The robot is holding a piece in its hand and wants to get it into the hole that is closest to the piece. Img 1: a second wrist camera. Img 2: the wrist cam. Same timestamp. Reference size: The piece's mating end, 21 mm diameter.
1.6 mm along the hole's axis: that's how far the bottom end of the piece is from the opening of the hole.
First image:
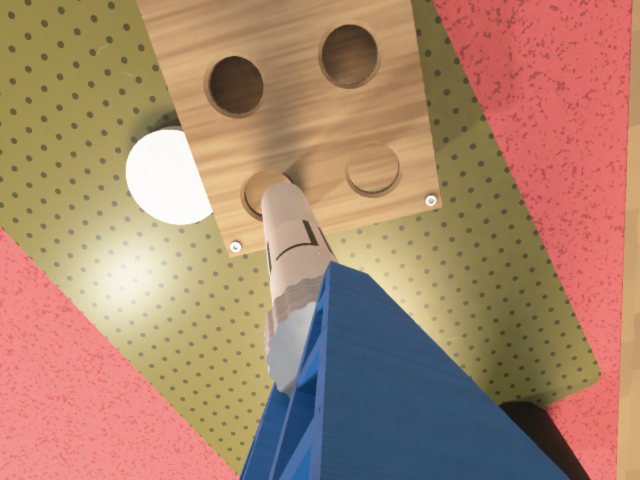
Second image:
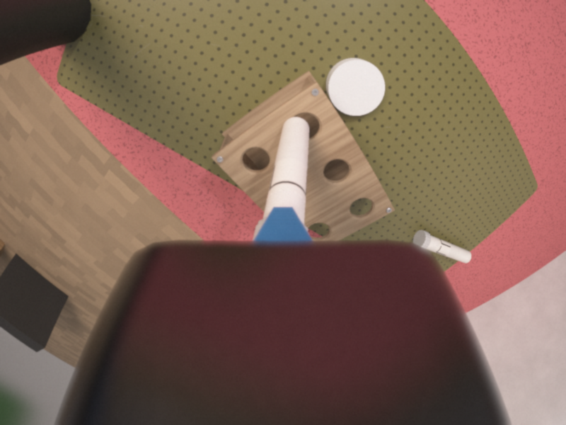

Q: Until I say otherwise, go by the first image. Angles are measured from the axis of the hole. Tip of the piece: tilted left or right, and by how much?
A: Left by 7°
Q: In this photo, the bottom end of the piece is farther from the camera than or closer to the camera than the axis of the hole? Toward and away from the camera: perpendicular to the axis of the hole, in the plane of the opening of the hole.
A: Farther
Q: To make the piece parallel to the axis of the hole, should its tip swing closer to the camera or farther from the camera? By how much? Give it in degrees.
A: 5° closer
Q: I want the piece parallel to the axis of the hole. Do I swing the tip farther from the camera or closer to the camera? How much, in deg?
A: 5° closer
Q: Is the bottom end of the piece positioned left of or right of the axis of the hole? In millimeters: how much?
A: 8 mm right
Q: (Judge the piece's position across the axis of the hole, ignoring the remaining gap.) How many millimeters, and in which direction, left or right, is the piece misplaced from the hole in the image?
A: 8 mm, right
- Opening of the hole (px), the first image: [268, 195]
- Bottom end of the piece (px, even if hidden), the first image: [283, 203]
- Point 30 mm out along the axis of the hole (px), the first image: [261, 217]
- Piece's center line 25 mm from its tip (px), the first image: [288, 218]
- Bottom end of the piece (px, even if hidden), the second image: [296, 128]
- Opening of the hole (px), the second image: [305, 128]
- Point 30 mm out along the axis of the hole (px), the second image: [309, 142]
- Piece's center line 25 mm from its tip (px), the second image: [294, 143]
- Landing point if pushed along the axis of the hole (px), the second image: [295, 127]
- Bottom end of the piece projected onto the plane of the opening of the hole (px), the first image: [283, 202]
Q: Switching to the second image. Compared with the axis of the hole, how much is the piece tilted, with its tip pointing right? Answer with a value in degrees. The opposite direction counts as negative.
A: 8
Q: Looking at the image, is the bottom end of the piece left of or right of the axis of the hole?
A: Left
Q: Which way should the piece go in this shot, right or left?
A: It should go right.
